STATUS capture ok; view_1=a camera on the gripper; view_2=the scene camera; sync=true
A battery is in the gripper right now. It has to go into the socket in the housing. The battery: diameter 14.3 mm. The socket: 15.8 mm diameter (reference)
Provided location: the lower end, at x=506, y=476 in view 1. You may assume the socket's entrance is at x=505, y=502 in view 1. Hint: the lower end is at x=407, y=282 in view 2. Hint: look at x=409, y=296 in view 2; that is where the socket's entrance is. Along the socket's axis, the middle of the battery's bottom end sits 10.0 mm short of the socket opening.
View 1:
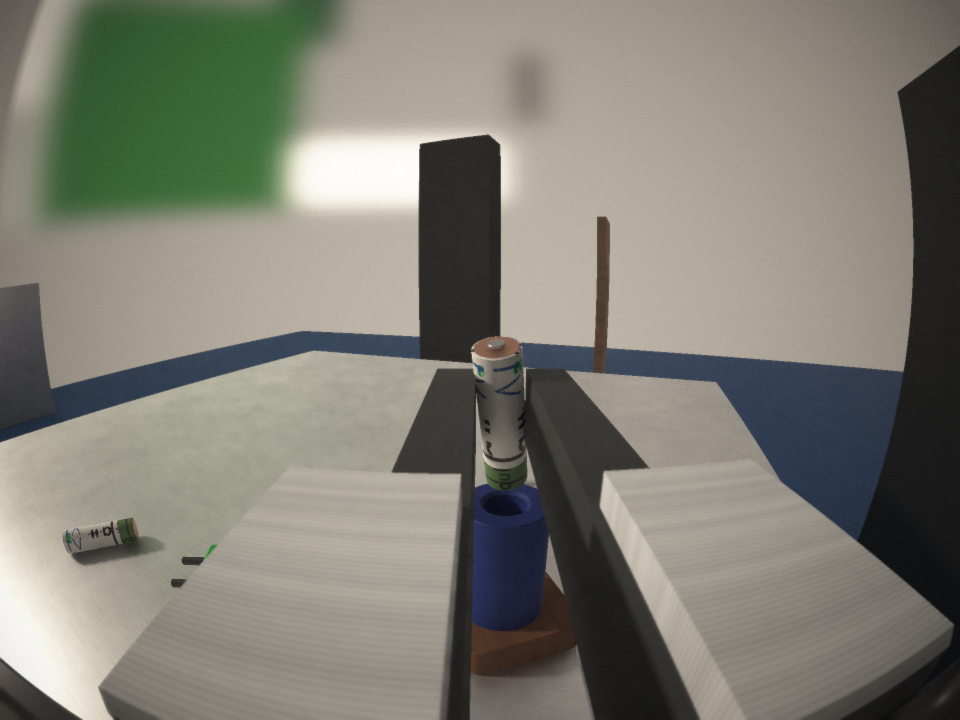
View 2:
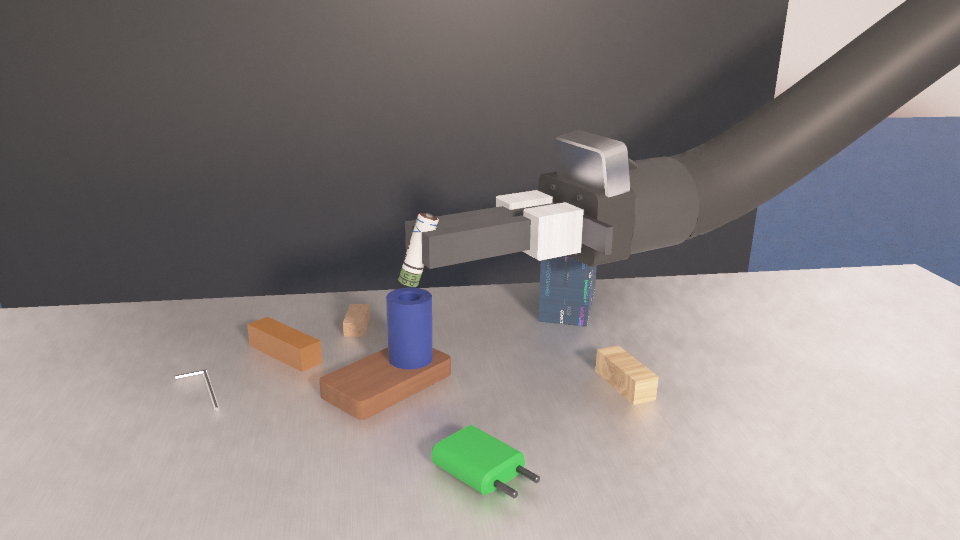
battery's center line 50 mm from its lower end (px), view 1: x=496, y=346
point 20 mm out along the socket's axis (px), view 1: x=506, y=451
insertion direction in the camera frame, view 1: [0.00, 0.98, 0.20]
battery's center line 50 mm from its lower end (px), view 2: x=428, y=216
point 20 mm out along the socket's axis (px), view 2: x=408, y=269
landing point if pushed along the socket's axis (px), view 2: x=408, y=296
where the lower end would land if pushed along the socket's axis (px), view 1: x=505, y=501
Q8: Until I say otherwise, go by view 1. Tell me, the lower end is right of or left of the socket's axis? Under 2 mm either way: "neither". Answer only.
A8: neither
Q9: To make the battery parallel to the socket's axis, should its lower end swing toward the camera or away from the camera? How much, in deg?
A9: toward, 17°
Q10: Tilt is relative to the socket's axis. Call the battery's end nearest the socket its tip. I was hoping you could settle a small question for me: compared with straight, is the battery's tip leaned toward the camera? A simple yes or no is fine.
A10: No
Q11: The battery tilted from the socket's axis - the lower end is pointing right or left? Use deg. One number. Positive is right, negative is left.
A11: 4
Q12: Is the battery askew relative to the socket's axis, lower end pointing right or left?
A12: right
